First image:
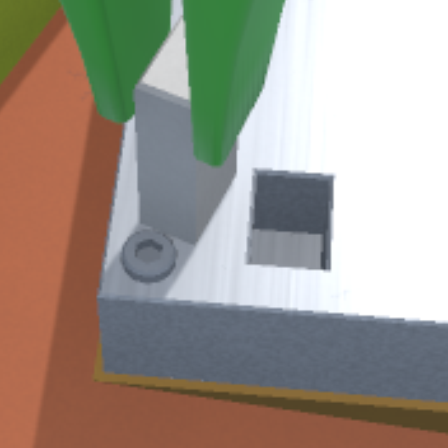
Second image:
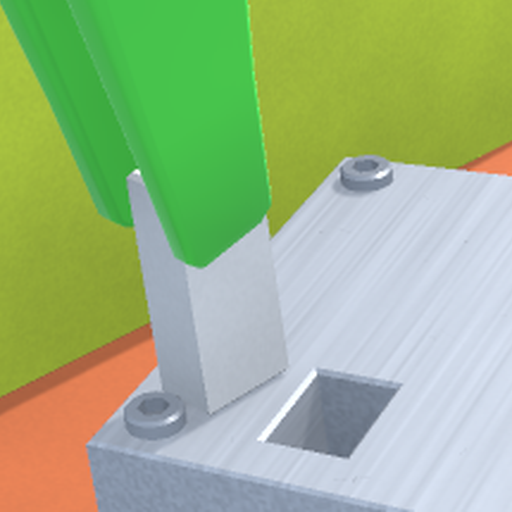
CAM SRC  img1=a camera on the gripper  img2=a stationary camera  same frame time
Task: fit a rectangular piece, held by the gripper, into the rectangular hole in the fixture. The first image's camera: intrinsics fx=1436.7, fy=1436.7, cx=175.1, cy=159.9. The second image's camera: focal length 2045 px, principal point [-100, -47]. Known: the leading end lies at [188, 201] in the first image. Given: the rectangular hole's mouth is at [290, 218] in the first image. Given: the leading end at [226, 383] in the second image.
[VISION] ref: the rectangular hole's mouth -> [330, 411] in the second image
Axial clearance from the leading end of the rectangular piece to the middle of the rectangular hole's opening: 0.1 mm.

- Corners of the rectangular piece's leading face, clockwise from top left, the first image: [183, 161], [229, 179], [193, 243], [145, 223]
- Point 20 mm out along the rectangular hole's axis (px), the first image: [301, 115]
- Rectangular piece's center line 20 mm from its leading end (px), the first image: [188, 98]
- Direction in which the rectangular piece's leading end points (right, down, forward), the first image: [0.00, 0.60, 0.80]
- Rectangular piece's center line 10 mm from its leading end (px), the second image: [213, 301]
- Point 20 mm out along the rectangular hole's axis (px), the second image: [306, 240]
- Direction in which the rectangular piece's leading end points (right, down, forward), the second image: [0.19, 0.93, 0.33]
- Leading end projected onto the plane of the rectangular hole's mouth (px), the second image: [226, 384]
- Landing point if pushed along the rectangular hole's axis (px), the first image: [188, 202]

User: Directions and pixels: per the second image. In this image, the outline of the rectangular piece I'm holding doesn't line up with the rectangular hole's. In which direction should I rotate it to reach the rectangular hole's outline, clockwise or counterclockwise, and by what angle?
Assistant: Counterclockwise, 21°.

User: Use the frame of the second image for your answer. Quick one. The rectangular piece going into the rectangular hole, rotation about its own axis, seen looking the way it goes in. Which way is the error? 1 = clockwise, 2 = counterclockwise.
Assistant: 1

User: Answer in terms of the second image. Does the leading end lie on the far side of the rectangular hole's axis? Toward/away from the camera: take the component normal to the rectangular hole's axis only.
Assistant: Yes

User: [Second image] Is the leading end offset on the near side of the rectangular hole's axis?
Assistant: No

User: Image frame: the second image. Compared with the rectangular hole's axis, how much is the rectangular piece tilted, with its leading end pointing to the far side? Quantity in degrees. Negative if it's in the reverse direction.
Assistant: 0

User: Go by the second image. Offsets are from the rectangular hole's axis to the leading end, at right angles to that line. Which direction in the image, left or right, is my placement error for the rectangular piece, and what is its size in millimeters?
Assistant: Left, 10.3 mm

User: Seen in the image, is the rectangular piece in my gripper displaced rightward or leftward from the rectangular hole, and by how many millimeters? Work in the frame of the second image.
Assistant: Leftward, 10.3 mm

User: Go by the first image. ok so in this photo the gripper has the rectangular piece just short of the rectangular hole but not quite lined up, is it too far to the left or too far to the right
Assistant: too far to the left

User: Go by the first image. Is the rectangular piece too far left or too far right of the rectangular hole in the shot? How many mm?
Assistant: Left, 12.5 mm
